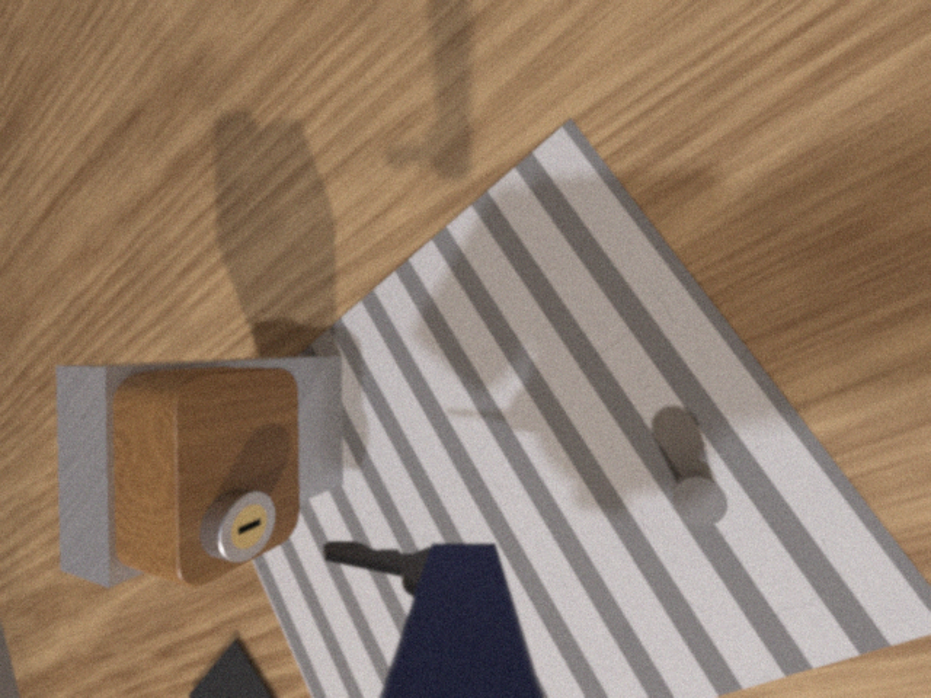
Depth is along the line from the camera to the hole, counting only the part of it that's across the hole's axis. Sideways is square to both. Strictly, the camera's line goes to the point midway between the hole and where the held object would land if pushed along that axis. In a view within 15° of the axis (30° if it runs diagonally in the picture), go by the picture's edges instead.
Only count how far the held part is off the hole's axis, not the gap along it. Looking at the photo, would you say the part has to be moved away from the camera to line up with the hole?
Yes
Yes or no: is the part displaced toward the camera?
Yes
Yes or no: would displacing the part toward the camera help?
No
